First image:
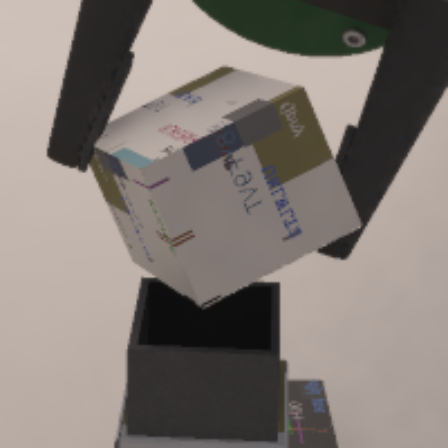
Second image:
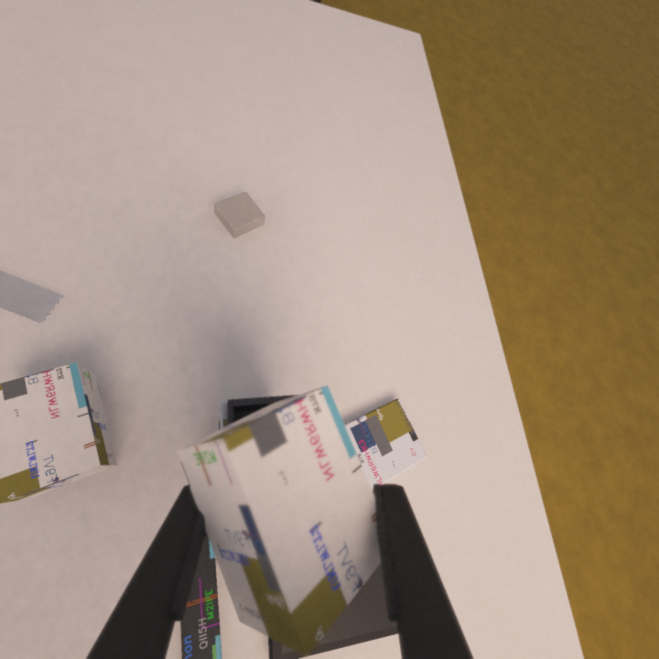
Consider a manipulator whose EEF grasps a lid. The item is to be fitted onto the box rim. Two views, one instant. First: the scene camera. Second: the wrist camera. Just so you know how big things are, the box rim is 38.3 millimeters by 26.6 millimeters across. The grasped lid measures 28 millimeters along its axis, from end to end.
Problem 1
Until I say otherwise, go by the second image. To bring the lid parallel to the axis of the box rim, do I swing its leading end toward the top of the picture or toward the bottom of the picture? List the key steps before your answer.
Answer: Leading end at (258, 497)
20 mm back along its center line: (299, 497)
If it were straight, that would be at (267, 504)
The difference has a component of 5.4 px toward the top of the picture
At about 4.66 px/mm, that's 5.4 / 4.66 = 1.2 mm
Its rear end leans asin(1.2 / 20) = 3° that way, so its leading end points toward the bottom of the picture
Final answer: up
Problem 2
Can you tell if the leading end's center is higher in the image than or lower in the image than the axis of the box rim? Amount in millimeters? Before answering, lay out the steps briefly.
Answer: Leading end at (258, 497), box rim at (271, 455)
Gap along the axis ≈ 9.8 mm
Pushed straight on, it lands at (254, 495)
Its miss has a component of 39.2 px toward the bottom of the picture
Scale that way ≈ 3.44 px/mm
Offset = 39.2 / 3.44 = 11.4 mm
Final answer: 11.4 mm lower
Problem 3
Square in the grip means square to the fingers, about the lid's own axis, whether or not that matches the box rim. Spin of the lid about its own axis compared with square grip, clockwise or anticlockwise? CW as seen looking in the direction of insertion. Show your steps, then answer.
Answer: Across its leading end, its midline runs from (229, 424) to (287, 573)
Square in the fingers, that would run from (263, 418) to (251, 593)
So it's rolled about 30° anticlockwise
Final answer: anticlockwise
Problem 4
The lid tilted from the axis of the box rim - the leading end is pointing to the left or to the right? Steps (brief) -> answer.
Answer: Leading end at (258, 497)
20 mm back along its center line: (299, 497)
If it were straight, that would be at (267, 504)
The difference has a component of 32.9 px to the right
At about 4.12 px/mm, that's 32.9 / 4.12 = 8.0 mm
Its rear end leans asin(8.0 / 20) = 24° that way, so its leading end points to the left
Final answer: left
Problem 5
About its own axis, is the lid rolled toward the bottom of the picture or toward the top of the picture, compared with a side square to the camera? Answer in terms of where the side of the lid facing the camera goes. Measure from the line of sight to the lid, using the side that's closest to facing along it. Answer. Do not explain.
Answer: down
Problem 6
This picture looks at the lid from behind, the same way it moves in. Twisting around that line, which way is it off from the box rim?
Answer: Counterclockwise.
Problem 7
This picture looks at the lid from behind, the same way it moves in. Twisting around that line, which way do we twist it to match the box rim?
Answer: Clockwise.
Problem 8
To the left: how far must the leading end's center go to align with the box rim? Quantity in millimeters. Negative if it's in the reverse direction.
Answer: -4.6
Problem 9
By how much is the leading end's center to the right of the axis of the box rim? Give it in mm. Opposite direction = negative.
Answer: -4.6
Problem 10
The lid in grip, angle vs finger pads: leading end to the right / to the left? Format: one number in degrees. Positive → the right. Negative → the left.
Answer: -39
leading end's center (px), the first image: (242, 246)
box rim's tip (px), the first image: (207, 314)
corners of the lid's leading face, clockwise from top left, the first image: (133, 263), (277, 190), (362, 226), (202, 309)
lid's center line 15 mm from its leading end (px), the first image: (211, 174)
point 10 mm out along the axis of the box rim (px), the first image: (208, 262)
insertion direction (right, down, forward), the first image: [0.00, 0.96, 0.27]
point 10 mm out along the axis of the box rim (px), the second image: (276, 454)
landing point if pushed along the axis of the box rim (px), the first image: (240, 295)
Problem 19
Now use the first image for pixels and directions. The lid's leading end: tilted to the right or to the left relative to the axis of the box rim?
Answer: right
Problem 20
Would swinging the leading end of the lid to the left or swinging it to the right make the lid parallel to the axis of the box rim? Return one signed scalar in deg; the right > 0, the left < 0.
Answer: -24
